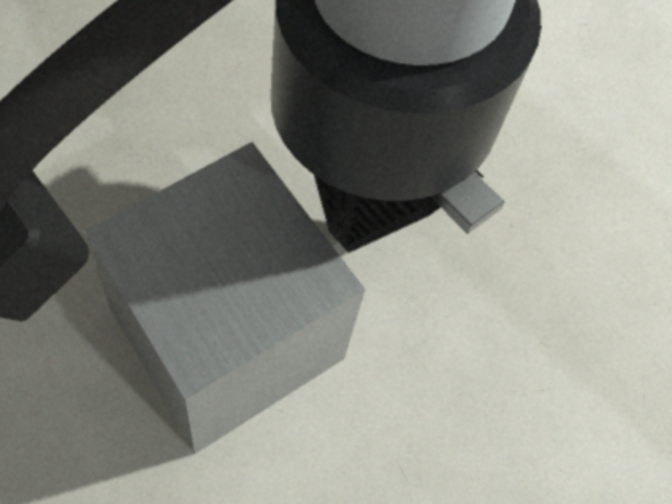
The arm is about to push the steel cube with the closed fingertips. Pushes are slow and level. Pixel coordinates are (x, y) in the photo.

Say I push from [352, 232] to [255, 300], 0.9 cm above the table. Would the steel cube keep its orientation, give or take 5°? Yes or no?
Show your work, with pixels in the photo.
In the photo, it goes mostly left.
The center of mass is at [223, 299]. Projected to the push's height, it's at [224, 324].
The push's line passes through the center of mass.
Pushing left, through the center of mass, slides it with almost no turn.
Answer: Yes
